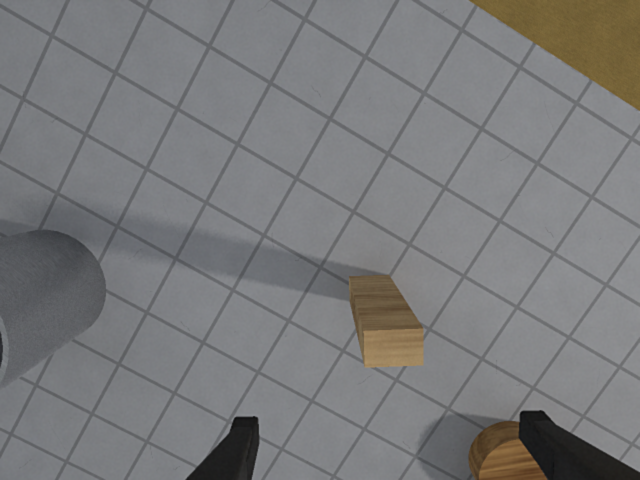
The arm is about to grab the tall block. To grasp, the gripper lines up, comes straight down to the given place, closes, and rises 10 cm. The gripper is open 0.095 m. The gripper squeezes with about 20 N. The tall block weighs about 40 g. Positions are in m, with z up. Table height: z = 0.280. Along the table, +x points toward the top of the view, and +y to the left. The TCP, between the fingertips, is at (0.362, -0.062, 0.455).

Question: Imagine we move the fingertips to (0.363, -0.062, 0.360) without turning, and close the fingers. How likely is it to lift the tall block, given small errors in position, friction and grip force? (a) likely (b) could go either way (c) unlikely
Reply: a

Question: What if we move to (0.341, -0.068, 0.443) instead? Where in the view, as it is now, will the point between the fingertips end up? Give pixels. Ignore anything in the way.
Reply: (397, 457)

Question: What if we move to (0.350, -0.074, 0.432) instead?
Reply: (407, 421)

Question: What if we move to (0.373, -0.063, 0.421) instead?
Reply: (379, 358)

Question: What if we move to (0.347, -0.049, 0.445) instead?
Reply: (350, 447)

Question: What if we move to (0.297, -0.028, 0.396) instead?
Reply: (301, 475)

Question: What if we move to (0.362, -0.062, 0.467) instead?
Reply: (394, 447)

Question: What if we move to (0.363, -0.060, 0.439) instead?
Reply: (376, 400)
